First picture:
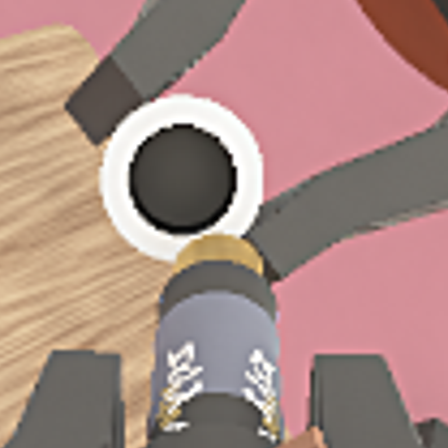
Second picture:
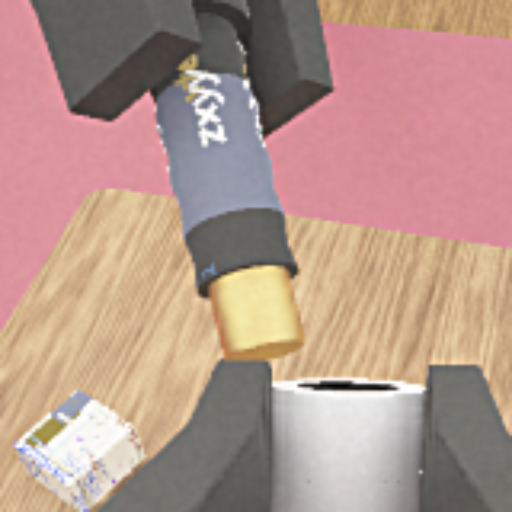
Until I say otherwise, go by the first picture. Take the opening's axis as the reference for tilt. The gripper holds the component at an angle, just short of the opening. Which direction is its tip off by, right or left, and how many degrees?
Right, 2 degrees
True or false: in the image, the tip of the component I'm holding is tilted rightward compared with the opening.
True
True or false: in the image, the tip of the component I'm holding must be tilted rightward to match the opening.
False
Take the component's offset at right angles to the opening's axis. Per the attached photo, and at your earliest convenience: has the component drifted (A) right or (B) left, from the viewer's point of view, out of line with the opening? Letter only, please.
A
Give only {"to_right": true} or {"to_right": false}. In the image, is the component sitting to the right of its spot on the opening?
{"to_right": true}
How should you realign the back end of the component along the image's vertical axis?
Tilt it up
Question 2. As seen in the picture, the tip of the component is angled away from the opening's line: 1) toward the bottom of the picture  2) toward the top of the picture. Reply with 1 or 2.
2
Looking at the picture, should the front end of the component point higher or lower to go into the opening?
lower
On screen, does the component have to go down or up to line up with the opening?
Up
